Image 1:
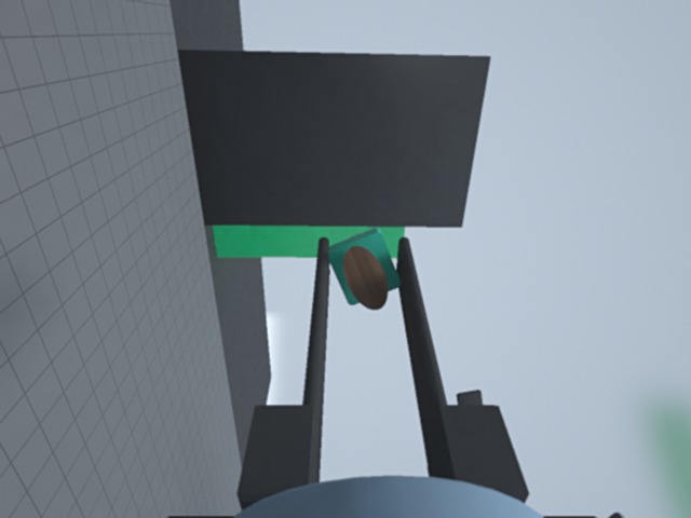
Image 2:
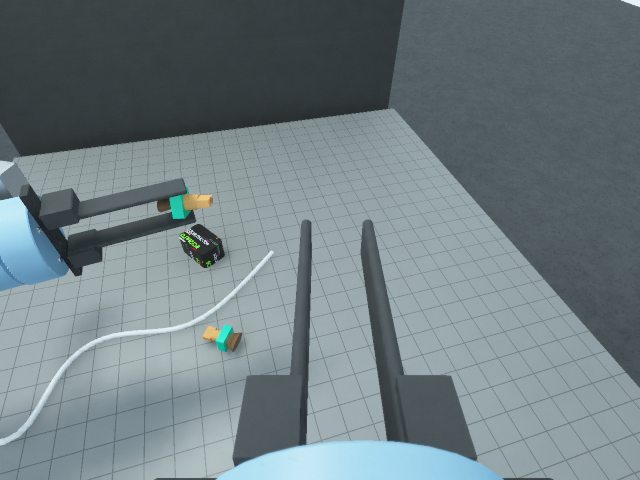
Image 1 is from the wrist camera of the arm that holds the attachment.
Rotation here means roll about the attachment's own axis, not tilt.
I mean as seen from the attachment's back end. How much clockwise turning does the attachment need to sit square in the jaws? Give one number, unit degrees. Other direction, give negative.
22.6

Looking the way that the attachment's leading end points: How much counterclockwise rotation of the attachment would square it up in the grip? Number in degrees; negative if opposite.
-22.6
